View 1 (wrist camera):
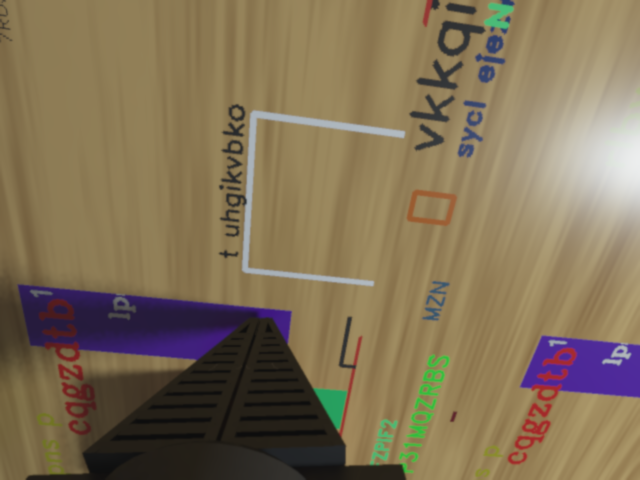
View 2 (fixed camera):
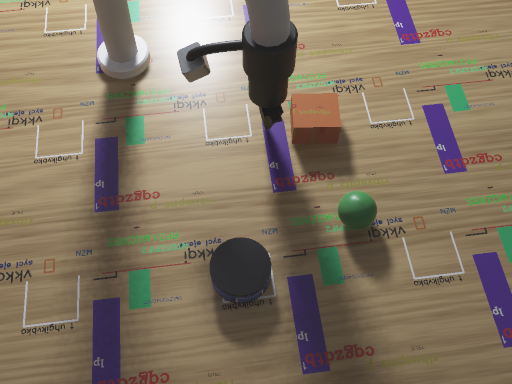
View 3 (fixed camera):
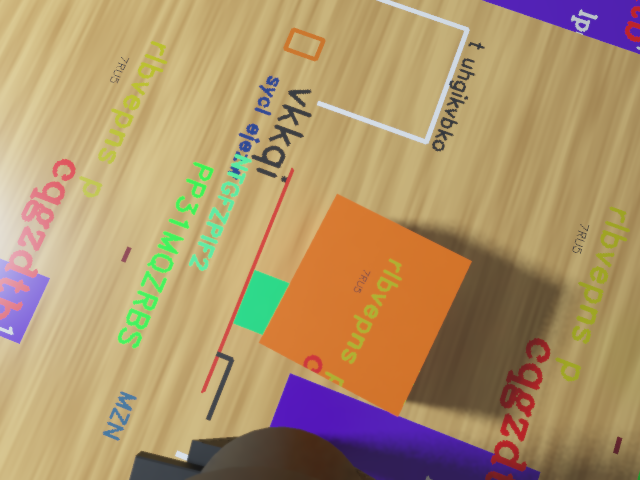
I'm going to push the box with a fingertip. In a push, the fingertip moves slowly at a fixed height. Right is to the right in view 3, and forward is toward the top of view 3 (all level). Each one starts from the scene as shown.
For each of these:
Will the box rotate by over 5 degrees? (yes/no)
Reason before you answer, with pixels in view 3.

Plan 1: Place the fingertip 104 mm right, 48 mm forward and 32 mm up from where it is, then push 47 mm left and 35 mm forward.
Center of mass: (361, 302)
Path: (524, 350) to (415, 271)
Looking along the push, its line passes 25 mm right of the center of mass.
Pushing on the right turns it counterclockwise.
Answer: yes

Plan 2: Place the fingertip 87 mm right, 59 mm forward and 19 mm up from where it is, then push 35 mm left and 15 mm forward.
Center of mass: (361, 302)
Path: (476, 325) to (401, 293)
Looking along the push, its line passes 11 mm right of the center of mass.
Pushing on the right turns it counterclockwise.
Answer: yes

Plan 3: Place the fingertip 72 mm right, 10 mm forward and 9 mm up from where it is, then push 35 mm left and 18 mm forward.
Center of mass: (361, 302)
Path: (443, 427) to (369, 387)
Looking along the push, its line passes 35 mm left of the center of mass.
Pushing on the left turns it clockwise.
Answer: yes
